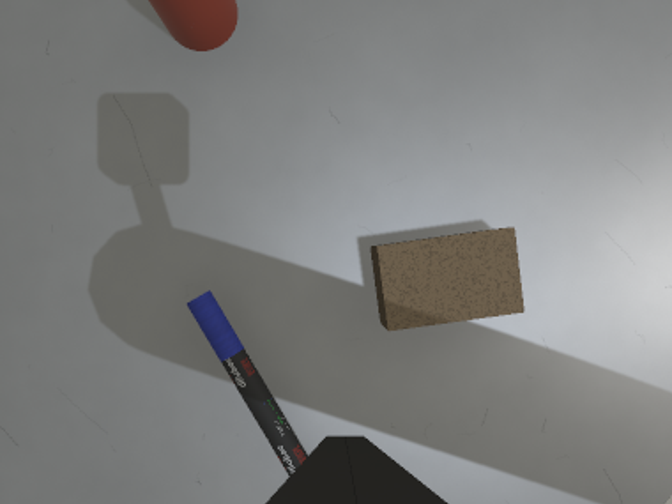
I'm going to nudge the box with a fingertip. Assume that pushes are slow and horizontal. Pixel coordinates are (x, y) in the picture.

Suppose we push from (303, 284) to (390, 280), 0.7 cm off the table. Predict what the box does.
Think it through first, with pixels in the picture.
In the picture, it goes mostly right.
The center of mass is at (443, 277). Projected to the push's height, it's at (439, 276).
The push's line passes through the center of mass.
Pushing right, through the center of mass, slides it with almost no turn.
Answer: It slides along with almost no turn.
